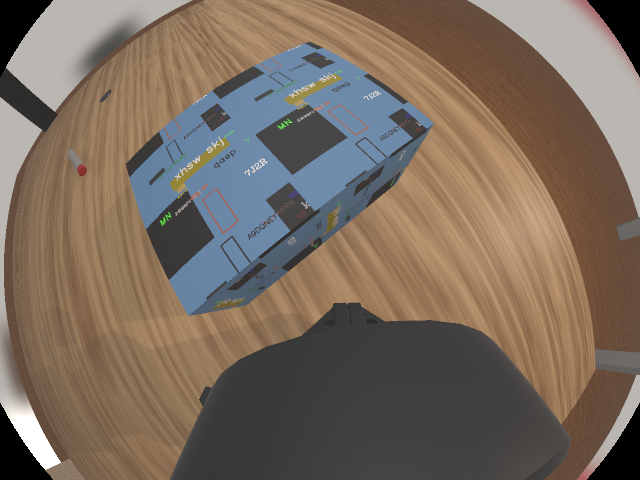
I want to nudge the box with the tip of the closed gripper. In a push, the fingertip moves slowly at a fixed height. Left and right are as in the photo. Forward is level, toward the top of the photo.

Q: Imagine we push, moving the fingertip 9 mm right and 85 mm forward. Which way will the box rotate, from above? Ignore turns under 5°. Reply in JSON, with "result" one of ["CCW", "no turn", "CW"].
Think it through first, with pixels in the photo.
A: The push goes from (346, 313) to (358, 152).
In the photo, it goes mostly up.
The center of mass is at (271, 165). Projected to the push's height, it's at (277, 177).
The push's line passes right of the center of mass.
Pushing up, right of the center of mass, turns it counterclockwise.
Answer: {"result": "CCW"}

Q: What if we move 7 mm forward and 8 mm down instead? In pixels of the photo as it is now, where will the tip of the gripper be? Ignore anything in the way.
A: (345, 298)
